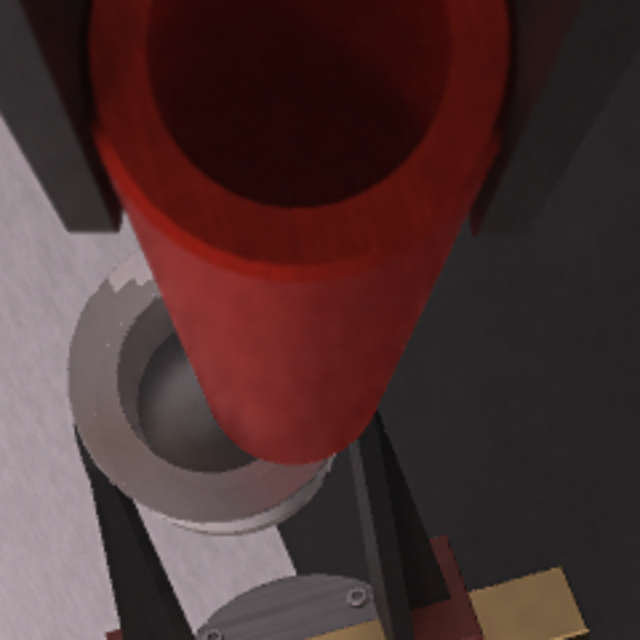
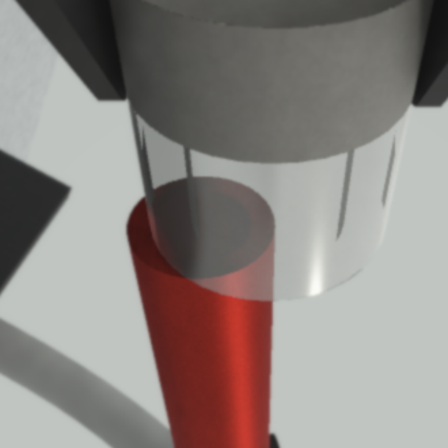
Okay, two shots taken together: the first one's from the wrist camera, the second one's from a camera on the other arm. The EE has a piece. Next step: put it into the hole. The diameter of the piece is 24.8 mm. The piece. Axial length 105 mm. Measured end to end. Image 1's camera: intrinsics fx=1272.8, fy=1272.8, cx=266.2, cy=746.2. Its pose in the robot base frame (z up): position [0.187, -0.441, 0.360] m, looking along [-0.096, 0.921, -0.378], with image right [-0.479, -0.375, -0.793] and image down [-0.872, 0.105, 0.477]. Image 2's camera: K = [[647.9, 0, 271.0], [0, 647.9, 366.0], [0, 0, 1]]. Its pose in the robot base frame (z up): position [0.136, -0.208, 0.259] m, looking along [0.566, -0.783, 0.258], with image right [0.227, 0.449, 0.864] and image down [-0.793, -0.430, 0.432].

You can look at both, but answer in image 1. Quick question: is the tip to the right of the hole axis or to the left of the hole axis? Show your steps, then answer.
Tip at (293, 373), hole at (210, 377)
Gap along the axis ≈ 0.2 mm
Pushed straight in, it lands at (293, 373)
Its miss has a component of 83.3 px right
Scale that way ≈ 7.28 px/mm
Offset = 83.3 / 7.28 = 11.4 mm
Answer: right
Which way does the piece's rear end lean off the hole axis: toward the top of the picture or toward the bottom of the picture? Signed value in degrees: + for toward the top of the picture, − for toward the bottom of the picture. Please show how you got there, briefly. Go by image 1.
Tip at (293, 373)
50 mm back along its center line: (294, 285)
If it were straight, that would be at (294, 285)
The difference has a component of 0.0 px toward the top of the picture
At about 10.56 px/mm, that's 0.0 / 10.56 = 0.0 mm
Its rear end leans asin(0.0 / 50) = 0° that way
Answer: 0
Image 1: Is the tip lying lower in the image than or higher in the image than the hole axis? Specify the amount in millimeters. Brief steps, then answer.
Tip at (293, 373), hole at (210, 377)
Gap along the axis ≈ 0.2 mm
Pushed straight in, it lands at (293, 373)
Its miss has a component of 3.8 px toward the top of the picture
Scale that way ≈ 7.48 px/mm
Offset = 3.8 / 7.48 = 0.5 mm
Answer: 0.5 mm higher
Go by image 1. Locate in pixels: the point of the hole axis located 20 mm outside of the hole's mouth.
(199, 349)
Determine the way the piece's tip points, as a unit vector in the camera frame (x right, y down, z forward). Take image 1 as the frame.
[0.02, -0.12, 0.99]
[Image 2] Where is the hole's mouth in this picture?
(268, 213)
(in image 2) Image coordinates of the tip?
(201, 224)
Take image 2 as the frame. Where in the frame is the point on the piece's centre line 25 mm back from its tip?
(210, 319)
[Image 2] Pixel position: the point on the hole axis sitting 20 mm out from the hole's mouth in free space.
(266, 293)
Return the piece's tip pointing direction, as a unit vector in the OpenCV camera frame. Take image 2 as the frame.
[0.02, -0.58, -0.82]
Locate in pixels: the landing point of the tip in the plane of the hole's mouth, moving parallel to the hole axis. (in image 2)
(201, 223)
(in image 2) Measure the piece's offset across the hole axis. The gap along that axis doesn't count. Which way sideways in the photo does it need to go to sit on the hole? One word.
right
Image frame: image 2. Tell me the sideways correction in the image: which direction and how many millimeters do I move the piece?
Right, 11.3 mm
